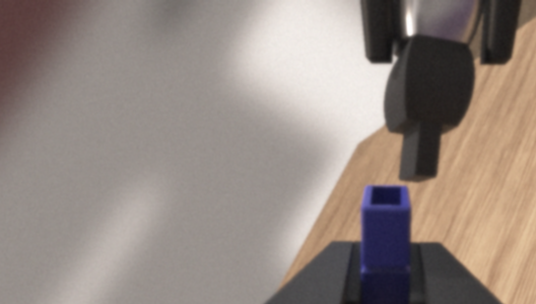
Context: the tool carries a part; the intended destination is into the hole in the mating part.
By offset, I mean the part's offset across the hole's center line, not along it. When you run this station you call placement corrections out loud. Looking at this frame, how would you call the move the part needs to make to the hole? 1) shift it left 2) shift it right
1
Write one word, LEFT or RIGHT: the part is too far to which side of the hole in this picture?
RIGHT
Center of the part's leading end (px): [416, 179]
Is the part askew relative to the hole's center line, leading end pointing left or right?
Left
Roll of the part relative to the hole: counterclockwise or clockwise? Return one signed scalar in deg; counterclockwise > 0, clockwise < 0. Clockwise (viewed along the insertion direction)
11
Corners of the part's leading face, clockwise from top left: [399, 180], [414, 174], [436, 177], [418, 183]
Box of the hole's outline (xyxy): [369, 186, 403, 205]
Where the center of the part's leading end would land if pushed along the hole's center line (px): [416, 190]
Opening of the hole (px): [386, 195]
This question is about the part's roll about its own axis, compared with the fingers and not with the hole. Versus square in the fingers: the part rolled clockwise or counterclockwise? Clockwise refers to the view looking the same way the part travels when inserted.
Counterclockwise
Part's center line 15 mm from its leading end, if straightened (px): [419, 84]
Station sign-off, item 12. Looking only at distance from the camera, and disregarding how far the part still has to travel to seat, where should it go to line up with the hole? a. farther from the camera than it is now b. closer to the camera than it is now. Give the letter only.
b
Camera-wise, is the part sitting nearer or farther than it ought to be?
farther
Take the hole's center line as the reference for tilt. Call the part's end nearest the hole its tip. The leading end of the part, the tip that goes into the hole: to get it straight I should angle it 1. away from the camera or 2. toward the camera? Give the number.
1
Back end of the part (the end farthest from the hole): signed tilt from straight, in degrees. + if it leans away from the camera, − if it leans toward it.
19°
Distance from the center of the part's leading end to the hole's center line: 6 mm
